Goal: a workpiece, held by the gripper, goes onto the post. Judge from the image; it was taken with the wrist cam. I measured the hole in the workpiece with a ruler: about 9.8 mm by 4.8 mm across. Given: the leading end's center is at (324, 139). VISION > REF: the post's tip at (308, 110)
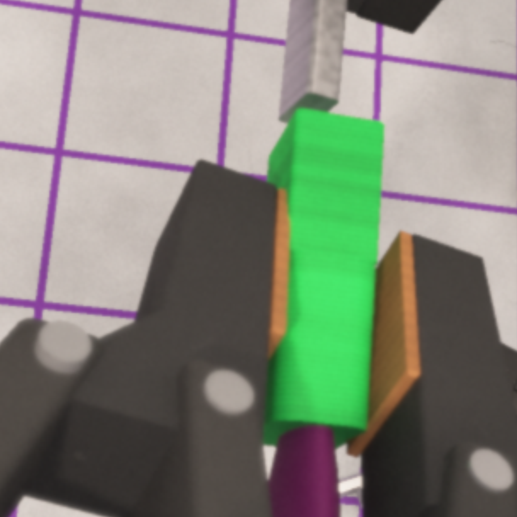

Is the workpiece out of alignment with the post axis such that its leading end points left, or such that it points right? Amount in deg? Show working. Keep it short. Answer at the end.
Leading end at (324, 139)
30 mm back along its center line: (307, 390)
If it were straight, that would be at (303, 388)
The difference has a component of 4.4 px right
At about 9.11 px/mm, that's 4.4 / 9.11 = 0.5 mm
Its back end leans asin(0.5 / 30) = 1° that way, so its leading end points left
Answer: left, 1°
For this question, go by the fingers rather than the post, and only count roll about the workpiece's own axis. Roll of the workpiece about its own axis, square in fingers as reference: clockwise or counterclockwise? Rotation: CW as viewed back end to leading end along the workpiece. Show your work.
Across its leading end, its midline runs from (281, 132) to (367, 146)
Square in the fingers, that would run from (282, 130) to (365, 147)
So it's rolled about 6° counterclockwise
Answer: counterclockwise
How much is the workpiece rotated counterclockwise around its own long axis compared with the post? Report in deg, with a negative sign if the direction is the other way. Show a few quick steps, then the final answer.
Across its leading end, its midline runs from (281, 132) to (367, 146)
Matched to the post, that would run from (284, 129) to (364, 149)
So it's rolled about 11° counterclockwise
Answer: 11
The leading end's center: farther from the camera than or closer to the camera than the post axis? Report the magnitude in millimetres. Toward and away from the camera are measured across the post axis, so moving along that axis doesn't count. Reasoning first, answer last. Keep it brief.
Leading end at (324, 139), post at (308, 110)
Gap along the axis ≈ 2.9 mm
Pushed straight on, it lands at (326, 117)
Its miss has a component of 4.6 px farther from the camera
Scale that way ≈ 3.74 px/mm
Offset = 4.6 / 3.74 = 1.2 mm
Answer: farther, 1.2 mm
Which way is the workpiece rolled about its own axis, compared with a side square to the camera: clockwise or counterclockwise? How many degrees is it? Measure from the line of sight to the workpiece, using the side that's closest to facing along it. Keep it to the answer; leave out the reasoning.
clockwise, 13°
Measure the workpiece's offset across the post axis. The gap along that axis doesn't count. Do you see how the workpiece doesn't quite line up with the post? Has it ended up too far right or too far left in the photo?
It's ended up too far right.
